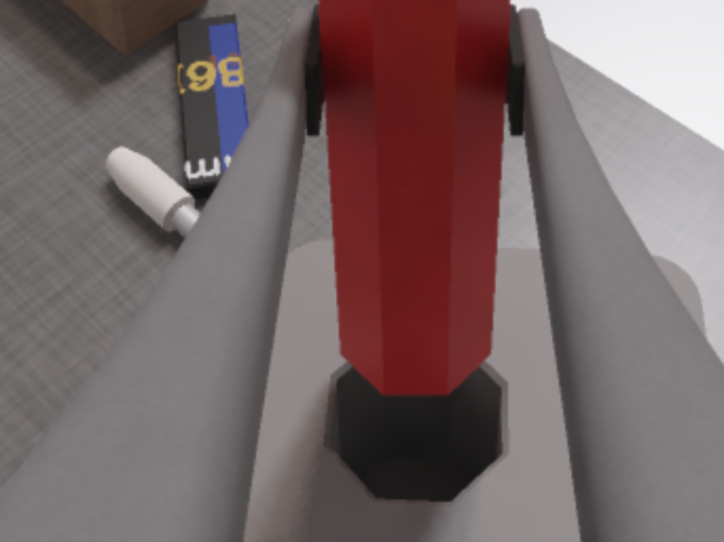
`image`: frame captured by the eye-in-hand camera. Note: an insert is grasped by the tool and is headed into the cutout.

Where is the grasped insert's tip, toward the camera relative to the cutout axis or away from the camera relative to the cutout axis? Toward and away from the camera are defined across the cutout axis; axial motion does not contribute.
away
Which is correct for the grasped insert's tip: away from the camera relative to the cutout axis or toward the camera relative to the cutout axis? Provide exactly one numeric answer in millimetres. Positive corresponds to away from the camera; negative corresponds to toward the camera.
7.9
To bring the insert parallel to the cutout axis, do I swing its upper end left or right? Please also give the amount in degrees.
right, 1°
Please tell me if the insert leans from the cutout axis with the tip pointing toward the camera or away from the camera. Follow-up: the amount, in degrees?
toward, 1°
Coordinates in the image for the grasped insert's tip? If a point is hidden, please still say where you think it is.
(415, 328)
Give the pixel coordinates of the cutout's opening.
(417, 413)
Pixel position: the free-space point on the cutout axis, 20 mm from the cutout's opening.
(418, 345)
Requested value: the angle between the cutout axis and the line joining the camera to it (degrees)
29°
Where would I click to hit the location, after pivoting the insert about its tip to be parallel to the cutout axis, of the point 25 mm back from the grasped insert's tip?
(417, 235)
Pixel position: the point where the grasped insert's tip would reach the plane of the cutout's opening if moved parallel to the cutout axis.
(415, 369)
